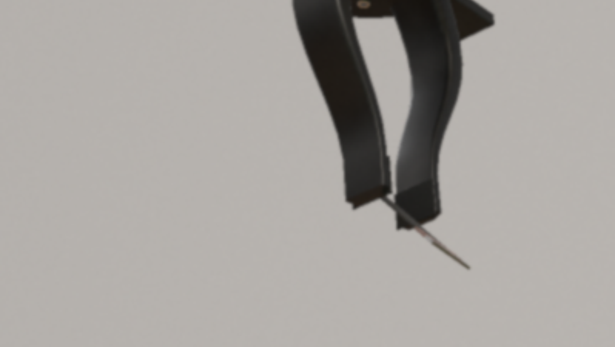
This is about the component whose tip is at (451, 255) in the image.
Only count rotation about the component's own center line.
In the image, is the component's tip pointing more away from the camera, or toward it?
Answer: toward

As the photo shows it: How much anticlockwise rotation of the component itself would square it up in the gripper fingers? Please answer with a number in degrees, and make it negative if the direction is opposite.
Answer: 6.9

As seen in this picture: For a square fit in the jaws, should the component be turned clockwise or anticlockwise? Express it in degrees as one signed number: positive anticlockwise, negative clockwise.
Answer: 6.9
